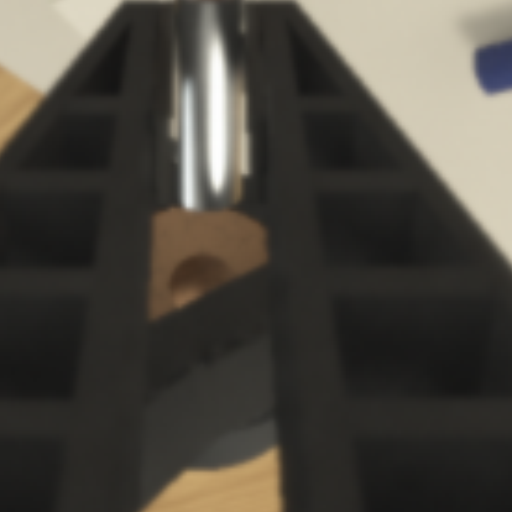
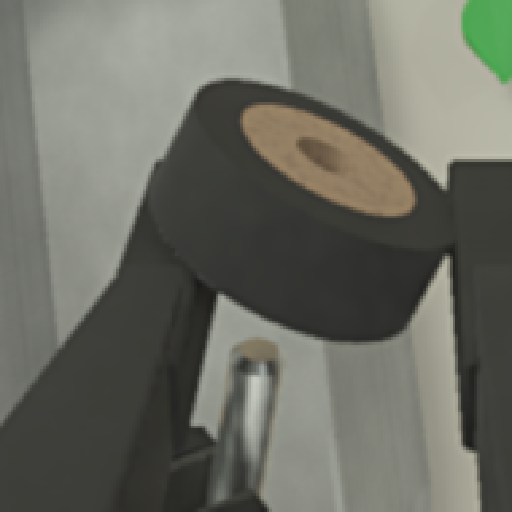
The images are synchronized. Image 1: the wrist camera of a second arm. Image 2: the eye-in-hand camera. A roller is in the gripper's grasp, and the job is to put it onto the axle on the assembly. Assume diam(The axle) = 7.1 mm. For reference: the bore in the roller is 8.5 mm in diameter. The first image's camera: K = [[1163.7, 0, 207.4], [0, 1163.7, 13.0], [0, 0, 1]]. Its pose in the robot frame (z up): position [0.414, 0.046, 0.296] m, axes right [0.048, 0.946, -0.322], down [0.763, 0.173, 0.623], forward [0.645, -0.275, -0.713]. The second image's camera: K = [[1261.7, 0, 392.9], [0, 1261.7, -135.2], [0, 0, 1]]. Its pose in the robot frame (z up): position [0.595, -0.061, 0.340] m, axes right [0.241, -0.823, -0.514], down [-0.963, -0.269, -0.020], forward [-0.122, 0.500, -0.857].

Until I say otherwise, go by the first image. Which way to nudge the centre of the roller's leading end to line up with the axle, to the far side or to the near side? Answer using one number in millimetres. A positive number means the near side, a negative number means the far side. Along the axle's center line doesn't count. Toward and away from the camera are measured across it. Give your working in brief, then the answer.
The first image: leading end at x=204, y=285, axle at x=209, y=198
The second image: leading end at x=280, y=250, axle at x=259, y=349
Let g be the gap along the axis, d the offset away from the first image's camera, and s the offset to the right in the first image
s ≈ -0.6 mm
In the first image it looks 10.3 mm out along the axis: 0.75 g - 0.66 d = 10.3
In the second image it looks 11.2 mm out along the axis: 0.81 g + 0.35 d + 0.46 s = 11.2
Solving: g = 14.0 mm, d = 0.3 mm
Answer: +0.3

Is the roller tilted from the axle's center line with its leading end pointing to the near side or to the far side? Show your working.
Leading end at x=204, y=285
10 mm back along its center line: x=196, y=322
If it were straight, that would be at x=204, y=343
The difference has a component of 18.1 px to the far side
At about 6.13 px/mm, that's 18.1 / 6.13 = 3.0 mm
Its tail end leans asin(3.0 / 10) = 17° that way, so its leading end points to the near side
Answer: Near side

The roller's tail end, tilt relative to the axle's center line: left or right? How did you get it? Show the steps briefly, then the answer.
Leading end at x=204, y=285
10 mm back along its center line: x=196, y=322
If it were straight, that would be at x=204, y=343
The difference has a component of 8.6 px left
At about 7.98 px/mm, that's 8.6 / 7.98 = 1.1 mm
Its tail end leans asin(1.1 / 10) = 6° that way, so its leading end points right
Answer: Left

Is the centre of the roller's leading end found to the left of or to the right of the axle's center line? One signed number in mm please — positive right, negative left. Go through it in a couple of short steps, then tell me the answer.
Leading end at x=204, y=285, axle at x=209, y=198
Gap along the axis ≈ 14.0 mm
Pushed straight on, it lands at x=204, y=197
Its miss has a component of 5.1 px left
Scale that way ≈ 8.83 px/mm
Offset = 5.1 / 8.83 = 0.6 mm
Answer: -0.6
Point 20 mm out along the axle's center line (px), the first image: x=209, y=322
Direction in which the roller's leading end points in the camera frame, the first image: [0.11, -0.64, -0.76]
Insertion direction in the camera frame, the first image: [0.00, -0.84, -0.54]
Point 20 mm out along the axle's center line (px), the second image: x=283, y=203
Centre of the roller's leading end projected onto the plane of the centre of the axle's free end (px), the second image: x=263, y=351
